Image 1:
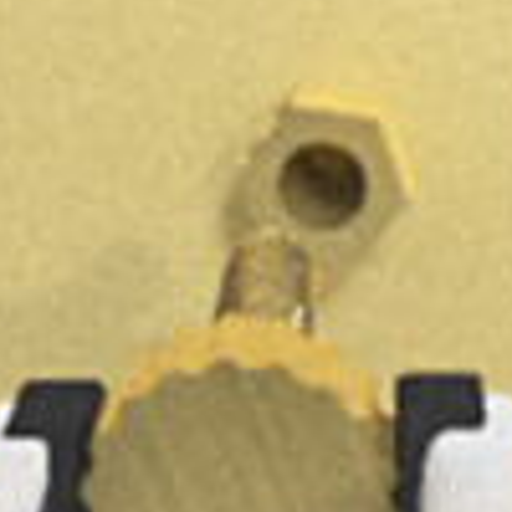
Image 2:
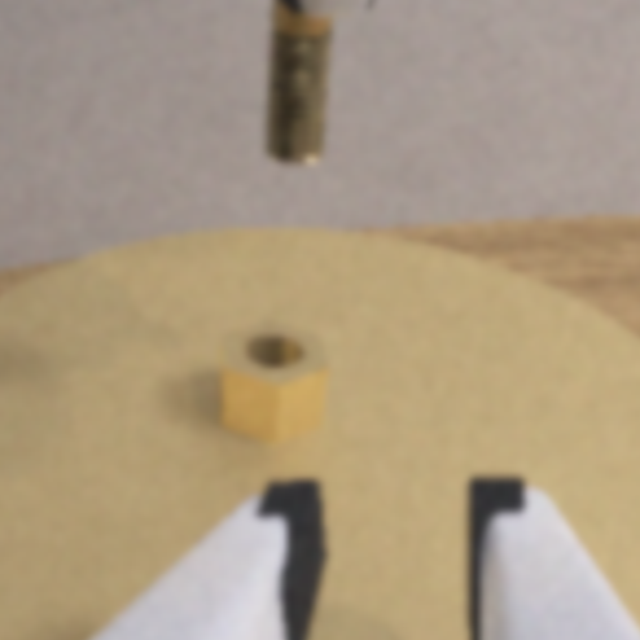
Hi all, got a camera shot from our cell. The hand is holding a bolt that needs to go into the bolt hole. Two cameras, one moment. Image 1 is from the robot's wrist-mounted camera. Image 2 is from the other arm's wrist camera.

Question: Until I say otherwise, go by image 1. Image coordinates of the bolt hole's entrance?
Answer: [322, 187]
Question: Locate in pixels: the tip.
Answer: [271, 276]
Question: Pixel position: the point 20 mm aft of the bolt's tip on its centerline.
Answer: [256, 381]
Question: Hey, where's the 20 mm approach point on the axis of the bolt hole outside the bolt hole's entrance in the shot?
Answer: [299, 241]
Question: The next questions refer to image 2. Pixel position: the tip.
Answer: [294, 151]
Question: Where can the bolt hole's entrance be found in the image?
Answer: [274, 350]
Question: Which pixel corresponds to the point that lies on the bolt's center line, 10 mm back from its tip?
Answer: [297, 83]
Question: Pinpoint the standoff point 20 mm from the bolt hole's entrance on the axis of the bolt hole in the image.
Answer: [287, 229]
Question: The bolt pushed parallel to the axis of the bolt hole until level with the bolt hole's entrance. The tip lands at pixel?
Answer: [272, 346]
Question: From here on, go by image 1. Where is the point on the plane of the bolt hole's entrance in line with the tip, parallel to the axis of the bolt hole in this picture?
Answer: [311, 186]
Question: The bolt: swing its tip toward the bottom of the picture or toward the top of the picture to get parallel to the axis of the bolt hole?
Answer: down
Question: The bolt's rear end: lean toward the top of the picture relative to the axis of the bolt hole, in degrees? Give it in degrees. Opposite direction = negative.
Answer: -5
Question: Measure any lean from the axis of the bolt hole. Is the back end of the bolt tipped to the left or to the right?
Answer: right
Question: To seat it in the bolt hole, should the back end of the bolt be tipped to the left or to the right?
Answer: left
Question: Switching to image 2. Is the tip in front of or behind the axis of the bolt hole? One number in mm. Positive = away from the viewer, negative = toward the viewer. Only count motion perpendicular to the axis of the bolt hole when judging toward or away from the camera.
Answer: +1
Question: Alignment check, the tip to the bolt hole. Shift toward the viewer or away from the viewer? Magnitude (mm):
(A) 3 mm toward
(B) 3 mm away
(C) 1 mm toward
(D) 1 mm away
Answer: C
